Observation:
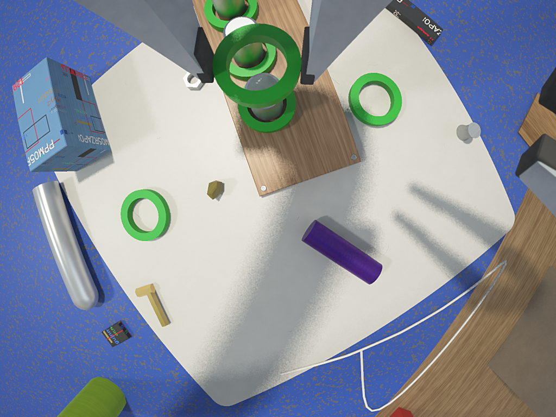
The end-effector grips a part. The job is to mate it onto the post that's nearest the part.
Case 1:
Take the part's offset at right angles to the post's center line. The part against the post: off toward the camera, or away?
away
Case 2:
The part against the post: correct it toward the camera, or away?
toward the camera
